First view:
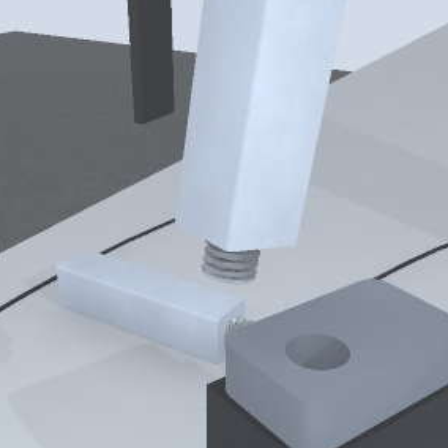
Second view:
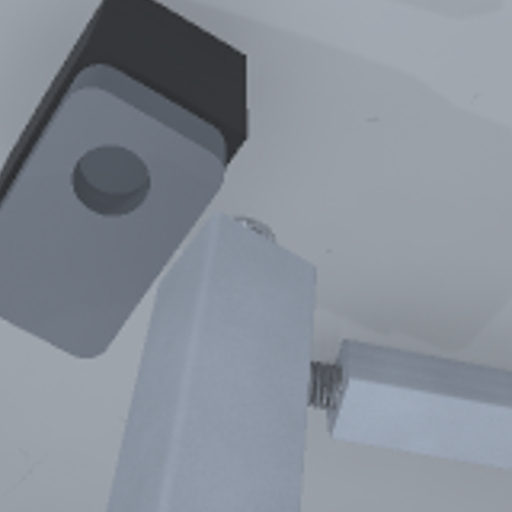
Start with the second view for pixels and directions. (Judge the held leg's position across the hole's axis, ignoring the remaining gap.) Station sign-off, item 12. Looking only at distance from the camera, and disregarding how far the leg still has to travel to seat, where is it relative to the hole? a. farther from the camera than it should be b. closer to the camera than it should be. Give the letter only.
a
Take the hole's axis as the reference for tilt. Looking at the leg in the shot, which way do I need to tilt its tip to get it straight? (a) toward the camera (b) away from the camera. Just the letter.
b
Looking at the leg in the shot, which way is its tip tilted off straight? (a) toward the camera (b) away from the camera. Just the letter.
a
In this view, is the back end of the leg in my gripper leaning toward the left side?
Yes
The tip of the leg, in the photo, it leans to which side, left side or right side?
right
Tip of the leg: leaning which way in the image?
Right
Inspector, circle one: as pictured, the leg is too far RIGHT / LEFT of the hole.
Right
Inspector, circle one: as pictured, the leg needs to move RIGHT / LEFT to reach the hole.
Left
